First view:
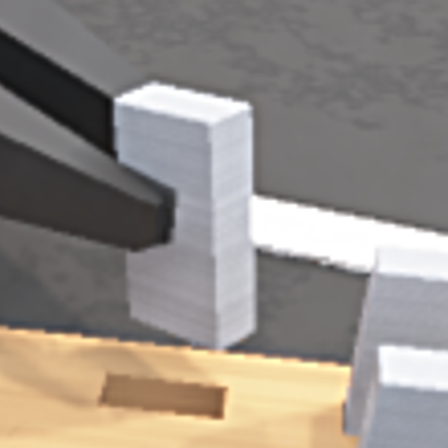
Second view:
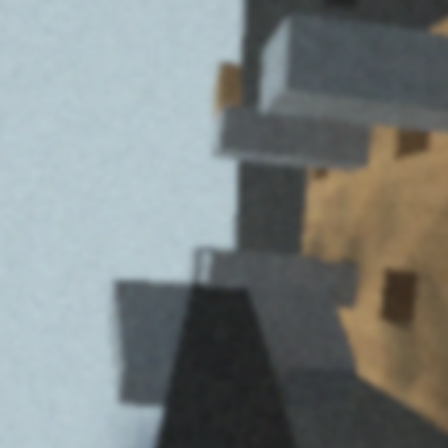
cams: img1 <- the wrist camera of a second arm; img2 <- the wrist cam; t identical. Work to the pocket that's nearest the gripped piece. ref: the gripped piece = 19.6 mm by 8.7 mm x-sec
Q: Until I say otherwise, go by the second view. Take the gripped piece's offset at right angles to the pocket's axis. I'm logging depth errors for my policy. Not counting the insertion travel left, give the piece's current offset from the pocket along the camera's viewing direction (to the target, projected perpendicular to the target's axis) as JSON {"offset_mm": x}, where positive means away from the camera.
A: {"offset_mm": 3.7}

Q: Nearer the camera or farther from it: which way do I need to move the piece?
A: Nearer the camera.

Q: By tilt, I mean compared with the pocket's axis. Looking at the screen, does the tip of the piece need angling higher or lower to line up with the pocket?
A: Lower

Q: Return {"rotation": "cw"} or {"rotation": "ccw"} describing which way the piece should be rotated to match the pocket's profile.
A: {"rotation": "ccw"}

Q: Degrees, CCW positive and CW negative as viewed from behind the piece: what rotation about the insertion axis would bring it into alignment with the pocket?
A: 38°

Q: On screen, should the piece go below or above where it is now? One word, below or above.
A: above

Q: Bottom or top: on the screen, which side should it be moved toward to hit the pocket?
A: top

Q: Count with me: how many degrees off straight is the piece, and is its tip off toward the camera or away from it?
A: 8 degrees, away from the camera.
